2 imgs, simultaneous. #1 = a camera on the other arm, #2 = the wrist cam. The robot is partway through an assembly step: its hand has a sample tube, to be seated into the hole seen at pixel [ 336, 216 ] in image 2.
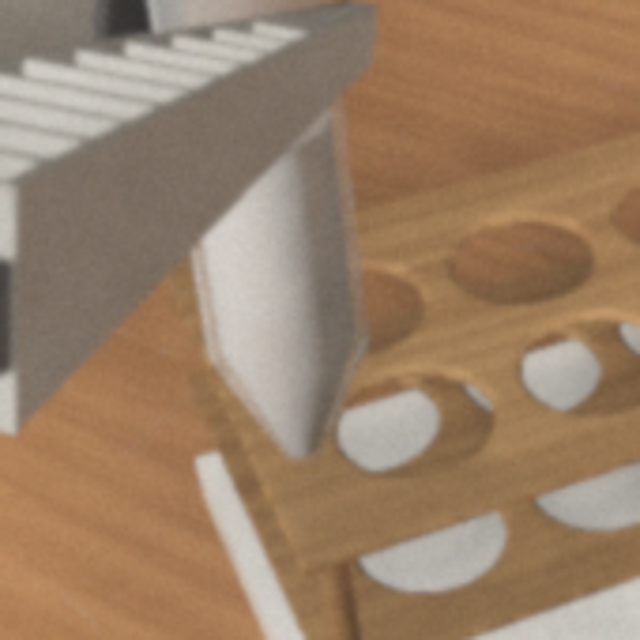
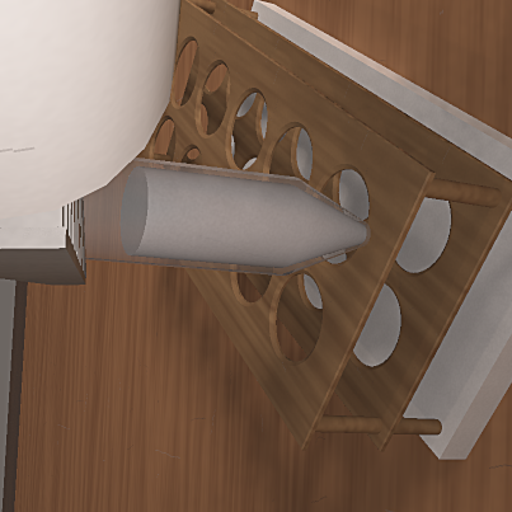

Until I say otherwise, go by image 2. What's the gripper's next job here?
Tilt the sample tube's back end 3.0° nearer to the camera, pivoting on its leading end. Move the sample tube 0.4 cm toward the top of the picture and 2.0 cm further from the camera. Then slide it straight in.
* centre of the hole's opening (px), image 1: (415, 419)
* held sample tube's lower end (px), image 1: (304, 449)
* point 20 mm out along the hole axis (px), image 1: (403, 325)
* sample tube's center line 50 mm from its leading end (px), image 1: (266, 181)
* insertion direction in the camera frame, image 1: [0.00, 0.76, 0.64]
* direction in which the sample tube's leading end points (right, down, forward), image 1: [-0.01, 0.80, 0.60]
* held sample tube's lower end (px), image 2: (363, 234)
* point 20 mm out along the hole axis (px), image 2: (272, 207)
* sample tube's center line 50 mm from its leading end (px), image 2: (176, 215)
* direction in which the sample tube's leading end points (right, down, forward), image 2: [0.95, 0.06, 0.30]
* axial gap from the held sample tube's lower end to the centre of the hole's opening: 0.5 cm
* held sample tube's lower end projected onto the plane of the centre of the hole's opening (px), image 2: (379, 236)
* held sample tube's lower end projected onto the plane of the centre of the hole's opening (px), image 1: (307, 471)
